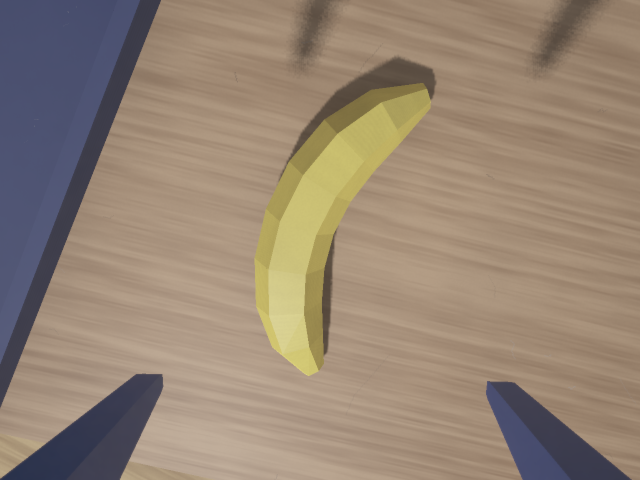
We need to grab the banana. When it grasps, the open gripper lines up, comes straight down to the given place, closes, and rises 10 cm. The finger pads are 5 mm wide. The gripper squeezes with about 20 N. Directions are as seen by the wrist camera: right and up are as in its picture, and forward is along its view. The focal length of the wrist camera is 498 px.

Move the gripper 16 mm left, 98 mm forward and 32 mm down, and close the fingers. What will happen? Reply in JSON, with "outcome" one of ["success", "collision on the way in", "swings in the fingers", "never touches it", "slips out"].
{"outcome": "never touches it"}

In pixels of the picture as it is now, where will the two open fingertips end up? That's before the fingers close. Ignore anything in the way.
[195, 390] and [380, 394]
